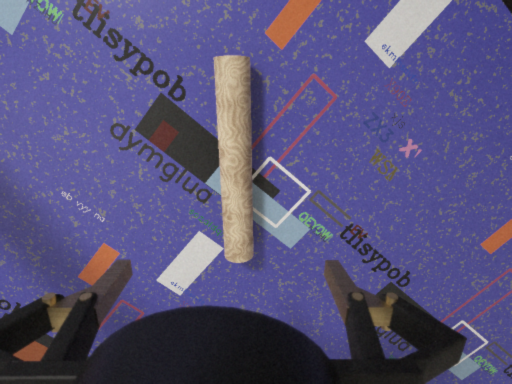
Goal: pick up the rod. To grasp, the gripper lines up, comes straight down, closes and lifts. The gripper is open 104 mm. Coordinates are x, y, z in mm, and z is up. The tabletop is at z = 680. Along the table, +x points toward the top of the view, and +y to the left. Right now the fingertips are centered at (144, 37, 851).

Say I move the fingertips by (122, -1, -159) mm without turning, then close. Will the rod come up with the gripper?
Yes.

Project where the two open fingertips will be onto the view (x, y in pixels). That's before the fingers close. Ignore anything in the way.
(181, 55) and (293, 58)

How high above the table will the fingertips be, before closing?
13 mm
